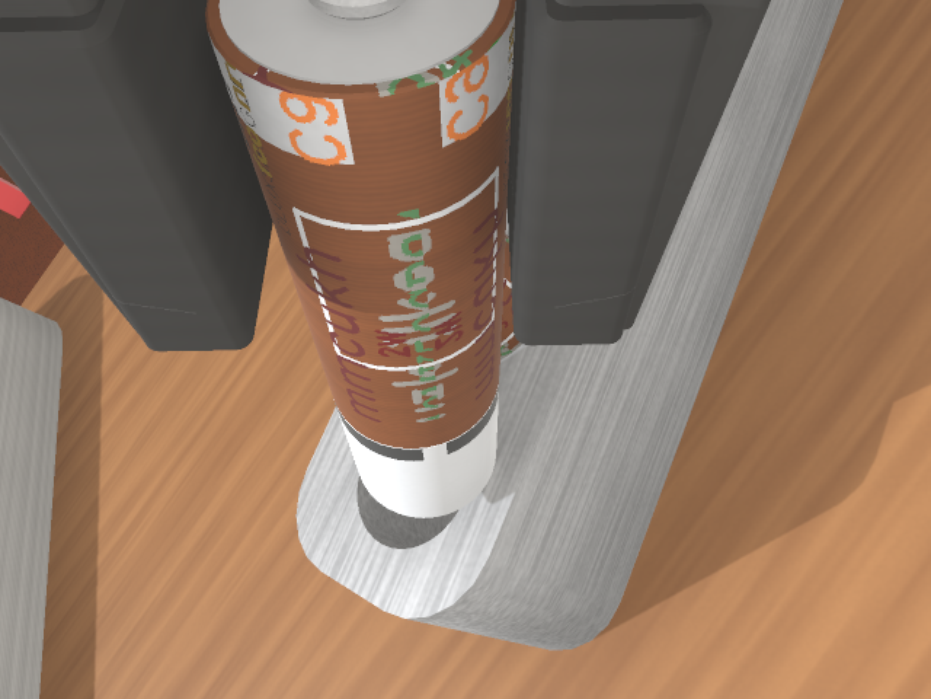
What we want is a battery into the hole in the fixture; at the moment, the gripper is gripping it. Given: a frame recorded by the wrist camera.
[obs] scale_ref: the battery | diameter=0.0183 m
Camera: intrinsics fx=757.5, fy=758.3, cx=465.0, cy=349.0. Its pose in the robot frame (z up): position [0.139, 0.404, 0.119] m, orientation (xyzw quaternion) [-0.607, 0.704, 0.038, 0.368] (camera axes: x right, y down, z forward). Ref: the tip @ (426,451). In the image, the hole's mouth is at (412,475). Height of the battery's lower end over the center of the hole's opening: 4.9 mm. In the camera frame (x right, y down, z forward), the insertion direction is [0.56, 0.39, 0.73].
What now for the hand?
Tilt the battery's rear end 19° down in the image and 28° away from the camera, pivoting on its tip. Move the battery 4 mm down in the image and 5 mm away from the camera. Then push it straight in.
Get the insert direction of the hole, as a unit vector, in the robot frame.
[0.00, 0.00, -1.00]
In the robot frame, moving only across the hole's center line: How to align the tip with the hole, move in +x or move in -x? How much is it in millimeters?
1 mm -x
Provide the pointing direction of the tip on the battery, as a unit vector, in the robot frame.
[-0.07, 0.55, -0.83]
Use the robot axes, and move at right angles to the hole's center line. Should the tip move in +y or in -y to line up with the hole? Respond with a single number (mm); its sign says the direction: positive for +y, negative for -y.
+6
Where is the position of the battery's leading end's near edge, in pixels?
(482,490)
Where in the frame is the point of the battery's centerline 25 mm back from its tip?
(412,350)
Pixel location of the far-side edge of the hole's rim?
(366,453)
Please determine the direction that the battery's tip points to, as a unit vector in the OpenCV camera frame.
[0.02, 0.53, 0.85]
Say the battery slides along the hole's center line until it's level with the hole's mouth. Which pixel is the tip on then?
(448,462)
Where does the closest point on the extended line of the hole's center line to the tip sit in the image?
(389,465)
